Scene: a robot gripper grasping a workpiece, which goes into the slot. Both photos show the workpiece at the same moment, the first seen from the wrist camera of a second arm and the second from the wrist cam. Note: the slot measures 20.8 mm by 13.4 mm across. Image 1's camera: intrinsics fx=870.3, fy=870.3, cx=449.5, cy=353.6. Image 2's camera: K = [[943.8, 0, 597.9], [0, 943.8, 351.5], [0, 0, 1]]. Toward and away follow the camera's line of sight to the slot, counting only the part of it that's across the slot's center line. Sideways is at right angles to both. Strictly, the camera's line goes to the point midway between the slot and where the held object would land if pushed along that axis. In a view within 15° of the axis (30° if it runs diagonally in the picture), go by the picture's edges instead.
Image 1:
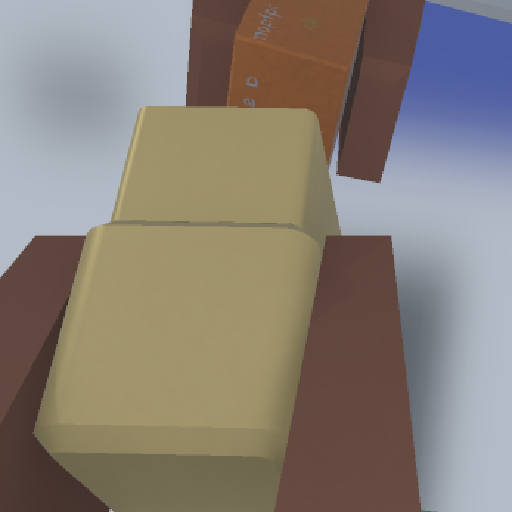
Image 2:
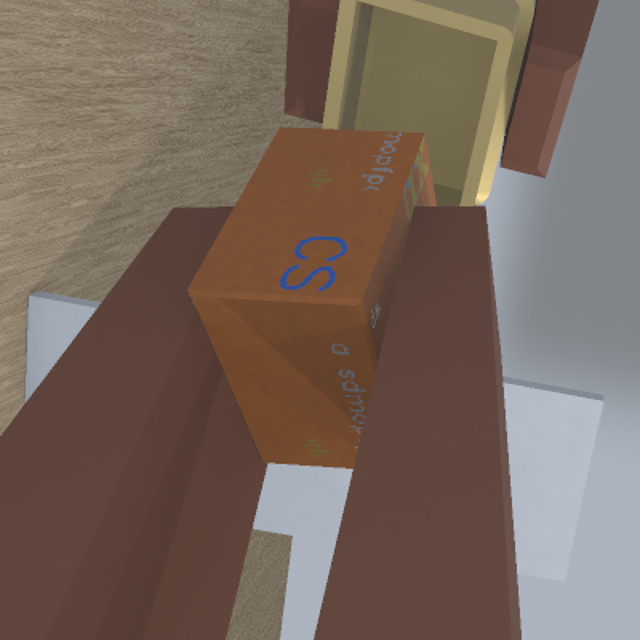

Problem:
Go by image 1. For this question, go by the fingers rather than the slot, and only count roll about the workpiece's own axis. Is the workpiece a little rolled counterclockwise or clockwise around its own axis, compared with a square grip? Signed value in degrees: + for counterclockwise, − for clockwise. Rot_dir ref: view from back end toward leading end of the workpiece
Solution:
1

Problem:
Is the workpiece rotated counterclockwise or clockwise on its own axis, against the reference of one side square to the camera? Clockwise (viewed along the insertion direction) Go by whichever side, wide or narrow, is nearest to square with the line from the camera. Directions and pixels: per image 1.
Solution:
Clockwise

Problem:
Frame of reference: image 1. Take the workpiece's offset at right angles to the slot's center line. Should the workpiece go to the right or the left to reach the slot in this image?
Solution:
The left

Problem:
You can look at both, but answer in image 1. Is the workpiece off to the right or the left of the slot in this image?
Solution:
The right

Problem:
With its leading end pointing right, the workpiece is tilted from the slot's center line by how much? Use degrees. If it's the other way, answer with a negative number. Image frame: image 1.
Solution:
-6

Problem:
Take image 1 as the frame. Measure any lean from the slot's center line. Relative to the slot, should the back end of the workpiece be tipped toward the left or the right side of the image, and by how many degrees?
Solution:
Toward the left side, 6 degrees

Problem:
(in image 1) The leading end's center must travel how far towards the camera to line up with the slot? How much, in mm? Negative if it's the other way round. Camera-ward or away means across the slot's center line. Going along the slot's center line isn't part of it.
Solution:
4.7

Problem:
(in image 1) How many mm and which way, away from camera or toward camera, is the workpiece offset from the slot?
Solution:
4.7 mm away from the camera.

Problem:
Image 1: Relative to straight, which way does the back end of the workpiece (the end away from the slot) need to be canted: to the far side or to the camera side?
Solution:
Camera side

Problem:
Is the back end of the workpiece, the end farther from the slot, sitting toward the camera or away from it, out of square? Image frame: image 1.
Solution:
Away from it

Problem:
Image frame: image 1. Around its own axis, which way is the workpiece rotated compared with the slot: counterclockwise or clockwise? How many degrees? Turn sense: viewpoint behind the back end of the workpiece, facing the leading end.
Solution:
16 deg counterclockwise
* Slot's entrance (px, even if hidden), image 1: (252, 190)
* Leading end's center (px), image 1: (279, 129)
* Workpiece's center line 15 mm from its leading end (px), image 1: (302, 63)
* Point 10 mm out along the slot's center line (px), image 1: (264, 116)
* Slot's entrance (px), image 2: (408, 124)
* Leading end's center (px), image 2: (374, 220)
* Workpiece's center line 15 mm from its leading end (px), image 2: (327, 338)
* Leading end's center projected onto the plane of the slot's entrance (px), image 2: (396, 169)
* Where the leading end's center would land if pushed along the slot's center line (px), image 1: (265, 220)

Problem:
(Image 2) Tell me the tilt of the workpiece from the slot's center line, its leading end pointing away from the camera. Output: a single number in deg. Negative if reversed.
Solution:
-16

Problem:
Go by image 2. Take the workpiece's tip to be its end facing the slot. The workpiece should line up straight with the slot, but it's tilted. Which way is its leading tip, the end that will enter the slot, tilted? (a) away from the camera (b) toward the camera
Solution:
b
